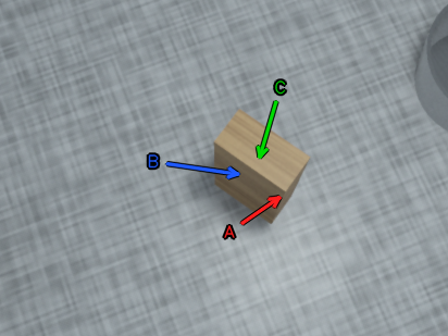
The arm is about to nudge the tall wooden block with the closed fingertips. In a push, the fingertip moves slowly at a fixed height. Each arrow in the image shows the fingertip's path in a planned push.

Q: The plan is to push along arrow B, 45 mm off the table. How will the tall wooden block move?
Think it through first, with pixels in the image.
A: The push goes from (167, 163) to (237, 174).
In the image, it goes mostly right.
The center of mass is at (256, 172). Projected to the push's height, it's at (255, 177).
The push's line passes through the center of mass.
Pushing right, through the center of mass, slides it with almost no turn.
Answer: It slides along with almost no turn.
